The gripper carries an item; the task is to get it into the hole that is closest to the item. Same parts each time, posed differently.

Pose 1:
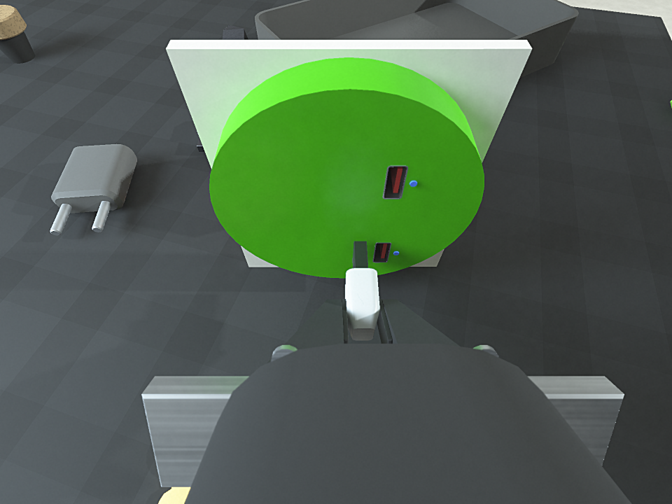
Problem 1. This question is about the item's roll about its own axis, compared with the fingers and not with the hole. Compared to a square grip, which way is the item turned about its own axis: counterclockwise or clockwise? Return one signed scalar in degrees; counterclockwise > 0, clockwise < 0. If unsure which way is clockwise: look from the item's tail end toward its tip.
0
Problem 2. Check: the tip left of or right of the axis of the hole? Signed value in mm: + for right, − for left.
-8.1
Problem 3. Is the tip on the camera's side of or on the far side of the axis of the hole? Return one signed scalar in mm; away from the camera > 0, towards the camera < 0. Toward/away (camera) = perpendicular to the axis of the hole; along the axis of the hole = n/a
-5.1
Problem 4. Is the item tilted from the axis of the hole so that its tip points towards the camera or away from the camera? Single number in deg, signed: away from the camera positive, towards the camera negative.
0
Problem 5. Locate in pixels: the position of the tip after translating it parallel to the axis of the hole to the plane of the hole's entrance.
[359, 246]
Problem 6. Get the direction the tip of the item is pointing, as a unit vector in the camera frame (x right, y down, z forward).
[0.00, -0.83, 0.56]
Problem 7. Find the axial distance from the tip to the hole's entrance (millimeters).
1.7

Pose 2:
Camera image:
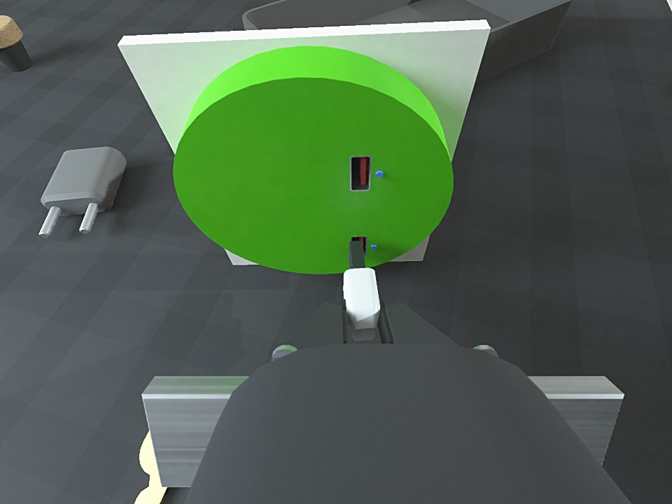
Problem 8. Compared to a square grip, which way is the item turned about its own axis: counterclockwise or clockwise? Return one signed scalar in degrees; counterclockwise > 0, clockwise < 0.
0
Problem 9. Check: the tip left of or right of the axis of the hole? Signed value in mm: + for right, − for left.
-1.5
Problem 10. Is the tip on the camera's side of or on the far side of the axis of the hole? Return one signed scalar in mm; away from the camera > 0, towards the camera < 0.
-1.2
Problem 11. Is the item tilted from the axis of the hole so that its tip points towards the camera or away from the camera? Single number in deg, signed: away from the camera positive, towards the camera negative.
0
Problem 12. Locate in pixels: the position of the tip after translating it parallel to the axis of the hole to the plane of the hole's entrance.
[354, 245]
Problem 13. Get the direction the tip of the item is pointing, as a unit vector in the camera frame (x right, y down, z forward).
[-0.07, -0.83, 0.56]
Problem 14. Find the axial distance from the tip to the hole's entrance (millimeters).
2.2

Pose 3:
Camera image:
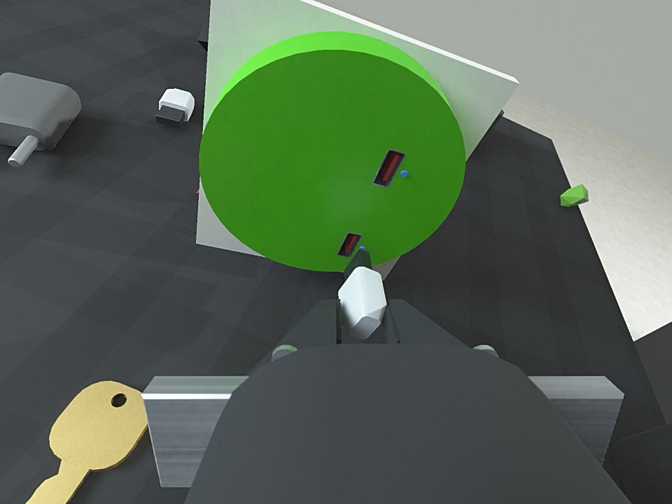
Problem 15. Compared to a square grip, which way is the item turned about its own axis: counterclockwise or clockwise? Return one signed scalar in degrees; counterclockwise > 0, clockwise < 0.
-28
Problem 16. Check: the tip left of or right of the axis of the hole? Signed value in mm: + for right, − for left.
2.4
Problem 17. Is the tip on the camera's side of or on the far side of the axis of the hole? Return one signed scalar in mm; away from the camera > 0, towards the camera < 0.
3.2
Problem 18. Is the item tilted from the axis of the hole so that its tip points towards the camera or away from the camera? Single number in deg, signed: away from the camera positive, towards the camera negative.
9
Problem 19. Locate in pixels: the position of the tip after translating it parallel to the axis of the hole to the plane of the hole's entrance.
[355, 250]
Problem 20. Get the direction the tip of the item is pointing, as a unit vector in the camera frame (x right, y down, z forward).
[-0.03, -0.62, 0.78]
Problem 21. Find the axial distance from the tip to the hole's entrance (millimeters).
5.6

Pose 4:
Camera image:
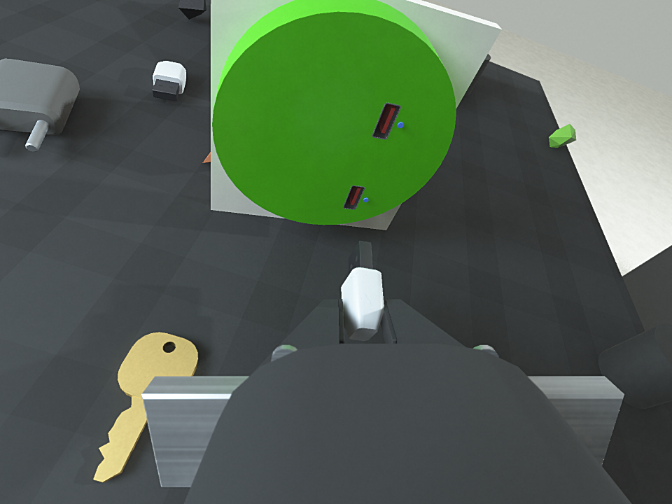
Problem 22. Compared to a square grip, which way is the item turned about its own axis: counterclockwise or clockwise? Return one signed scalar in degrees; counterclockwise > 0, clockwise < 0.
-17
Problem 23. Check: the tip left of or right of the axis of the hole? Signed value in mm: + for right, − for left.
-1.2
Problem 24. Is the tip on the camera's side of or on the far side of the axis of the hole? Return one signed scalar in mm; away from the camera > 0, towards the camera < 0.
-2.3
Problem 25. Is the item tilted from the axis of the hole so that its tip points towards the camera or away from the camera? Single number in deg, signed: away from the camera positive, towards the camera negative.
-2
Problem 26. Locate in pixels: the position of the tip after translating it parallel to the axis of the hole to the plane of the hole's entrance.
[350, 194]
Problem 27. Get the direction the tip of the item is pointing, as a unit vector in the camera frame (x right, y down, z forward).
[0.00, -0.83, 0.56]
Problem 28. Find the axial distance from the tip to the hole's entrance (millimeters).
28.7

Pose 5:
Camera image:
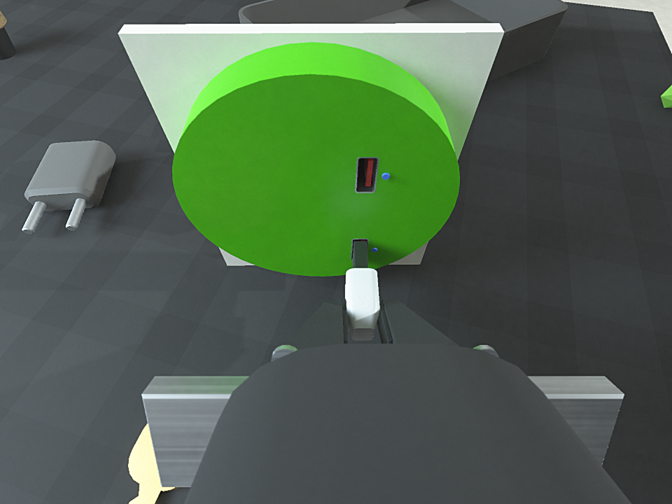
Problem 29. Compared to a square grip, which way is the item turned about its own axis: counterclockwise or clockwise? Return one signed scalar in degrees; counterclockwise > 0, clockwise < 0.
0
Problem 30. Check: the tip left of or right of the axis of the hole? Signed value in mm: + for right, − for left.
0.0
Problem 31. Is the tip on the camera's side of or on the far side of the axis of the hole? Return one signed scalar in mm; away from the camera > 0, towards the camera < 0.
0.1
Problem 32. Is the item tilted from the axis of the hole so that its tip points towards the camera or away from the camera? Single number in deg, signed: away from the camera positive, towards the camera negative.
0
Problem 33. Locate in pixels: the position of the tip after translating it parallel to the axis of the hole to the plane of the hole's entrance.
[359, 249]
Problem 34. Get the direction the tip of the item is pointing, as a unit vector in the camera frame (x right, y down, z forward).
[0.00, -0.83, 0.56]
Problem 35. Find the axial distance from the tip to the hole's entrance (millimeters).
0.2

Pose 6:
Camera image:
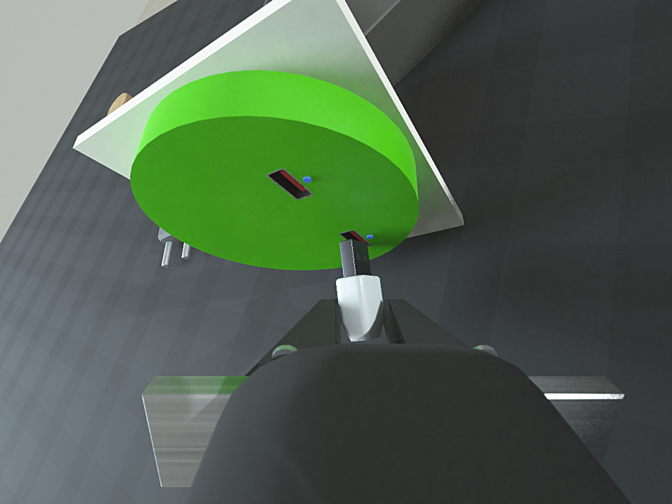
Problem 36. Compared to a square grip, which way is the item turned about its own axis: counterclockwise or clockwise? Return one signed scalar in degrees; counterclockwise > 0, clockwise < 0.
30
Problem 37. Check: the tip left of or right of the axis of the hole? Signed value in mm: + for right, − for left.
-0.7
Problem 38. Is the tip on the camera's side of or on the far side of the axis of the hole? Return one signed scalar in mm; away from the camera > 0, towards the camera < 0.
-1.8
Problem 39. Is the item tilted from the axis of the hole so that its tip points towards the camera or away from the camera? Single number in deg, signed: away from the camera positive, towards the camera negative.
-15
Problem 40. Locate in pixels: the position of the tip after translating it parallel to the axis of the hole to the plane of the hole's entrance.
[353, 237]
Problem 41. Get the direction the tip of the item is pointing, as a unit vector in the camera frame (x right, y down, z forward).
[-0.11, -0.98, 0.17]
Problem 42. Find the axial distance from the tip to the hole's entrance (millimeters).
1.9

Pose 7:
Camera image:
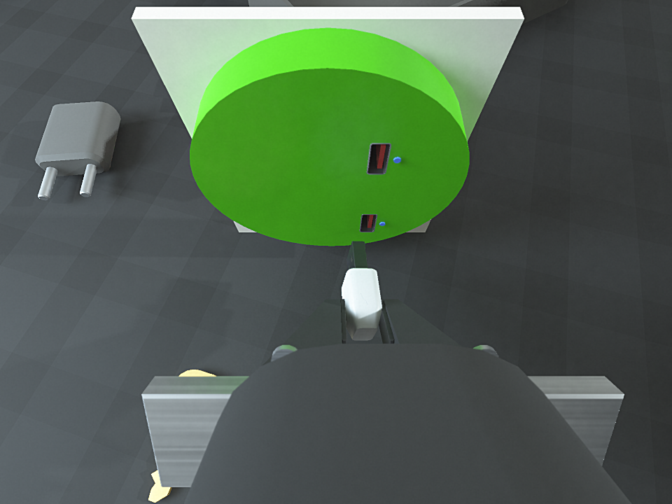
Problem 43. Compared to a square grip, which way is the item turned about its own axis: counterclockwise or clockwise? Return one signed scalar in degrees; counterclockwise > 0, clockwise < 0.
-8
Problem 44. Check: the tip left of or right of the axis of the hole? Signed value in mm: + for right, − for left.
-5.1
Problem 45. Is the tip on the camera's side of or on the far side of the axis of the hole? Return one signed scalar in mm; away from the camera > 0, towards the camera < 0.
-0.7
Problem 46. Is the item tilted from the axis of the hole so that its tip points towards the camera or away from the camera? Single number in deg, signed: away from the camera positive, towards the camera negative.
8
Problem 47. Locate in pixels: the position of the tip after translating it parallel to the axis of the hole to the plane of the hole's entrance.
[354, 223]
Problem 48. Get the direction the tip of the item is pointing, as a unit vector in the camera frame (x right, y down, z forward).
[-0.06, -0.82, 0.57]
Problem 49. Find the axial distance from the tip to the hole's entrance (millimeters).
11.4

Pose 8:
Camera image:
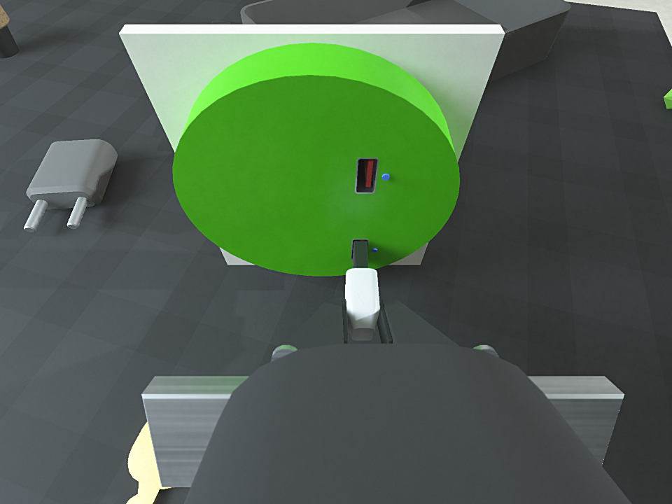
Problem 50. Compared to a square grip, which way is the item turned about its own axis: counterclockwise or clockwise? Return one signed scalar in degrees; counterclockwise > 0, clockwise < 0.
0
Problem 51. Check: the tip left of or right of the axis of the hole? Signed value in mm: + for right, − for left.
0.0
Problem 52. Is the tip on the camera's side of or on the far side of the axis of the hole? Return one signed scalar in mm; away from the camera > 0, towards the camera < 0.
0.0
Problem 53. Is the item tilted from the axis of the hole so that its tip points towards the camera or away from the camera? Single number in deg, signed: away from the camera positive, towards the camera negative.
0
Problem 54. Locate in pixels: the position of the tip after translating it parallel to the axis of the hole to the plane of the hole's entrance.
[359, 250]
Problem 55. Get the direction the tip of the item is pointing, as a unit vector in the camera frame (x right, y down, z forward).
[0.00, -0.83, 0.56]
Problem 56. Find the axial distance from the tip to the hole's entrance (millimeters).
0.1
